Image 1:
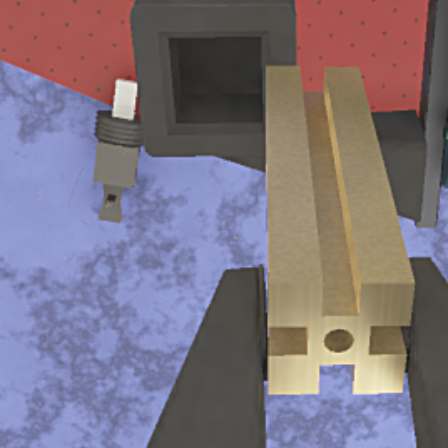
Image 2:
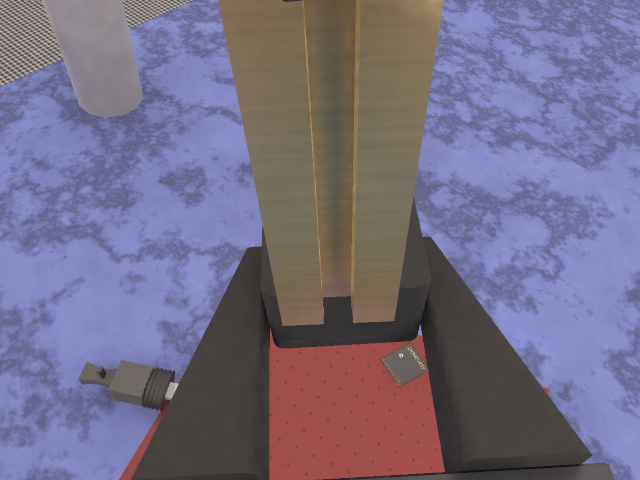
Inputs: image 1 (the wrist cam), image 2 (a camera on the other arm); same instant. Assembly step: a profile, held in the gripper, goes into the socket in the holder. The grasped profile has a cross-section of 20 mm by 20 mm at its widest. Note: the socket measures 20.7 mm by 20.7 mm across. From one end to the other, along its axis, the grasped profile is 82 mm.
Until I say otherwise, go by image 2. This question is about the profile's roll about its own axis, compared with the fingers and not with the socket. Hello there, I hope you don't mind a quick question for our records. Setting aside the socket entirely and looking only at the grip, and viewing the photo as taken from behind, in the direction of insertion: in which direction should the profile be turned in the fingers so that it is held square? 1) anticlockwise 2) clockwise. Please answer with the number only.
1
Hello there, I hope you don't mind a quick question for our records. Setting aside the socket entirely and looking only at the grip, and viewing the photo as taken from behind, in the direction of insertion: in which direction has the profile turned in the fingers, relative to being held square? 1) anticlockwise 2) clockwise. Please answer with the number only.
2
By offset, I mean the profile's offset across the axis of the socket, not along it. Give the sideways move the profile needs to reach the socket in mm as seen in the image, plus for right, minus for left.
+1.2 mm
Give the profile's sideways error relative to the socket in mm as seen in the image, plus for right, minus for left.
-1.2 mm
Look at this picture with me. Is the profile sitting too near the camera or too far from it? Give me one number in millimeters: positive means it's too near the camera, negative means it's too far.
+21.1 mm
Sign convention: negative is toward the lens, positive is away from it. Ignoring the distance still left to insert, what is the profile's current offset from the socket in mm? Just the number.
-21.1
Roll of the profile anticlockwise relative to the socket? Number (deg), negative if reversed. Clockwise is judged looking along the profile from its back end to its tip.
-1.1
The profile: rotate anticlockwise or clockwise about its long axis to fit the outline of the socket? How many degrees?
Anticlockwise, 1.1°
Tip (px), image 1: (310, 110)
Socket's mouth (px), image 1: (216, 84)
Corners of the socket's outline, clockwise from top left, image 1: (167, 40), (261, 39), (263, 126), (174, 127)
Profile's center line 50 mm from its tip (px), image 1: (324, 226)
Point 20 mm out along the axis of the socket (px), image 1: (212, 120)
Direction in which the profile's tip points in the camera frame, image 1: [-0.04, -0.56, 0.82]
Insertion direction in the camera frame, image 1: [-0.04, -0.56, 0.82]
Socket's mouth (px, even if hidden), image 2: (340, 223)
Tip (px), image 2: (335, 276)
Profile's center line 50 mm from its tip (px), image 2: (329, 33)
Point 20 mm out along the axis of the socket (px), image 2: (339, 160)
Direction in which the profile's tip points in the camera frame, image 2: [0.04, 0.61, 0.79]
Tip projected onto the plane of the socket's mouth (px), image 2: (336, 303)
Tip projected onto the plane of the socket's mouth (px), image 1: (308, 93)
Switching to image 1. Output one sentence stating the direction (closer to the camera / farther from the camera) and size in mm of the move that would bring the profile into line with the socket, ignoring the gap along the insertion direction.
Move it 2.0 mm closer to the camera.
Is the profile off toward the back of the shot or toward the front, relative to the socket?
Toward the back
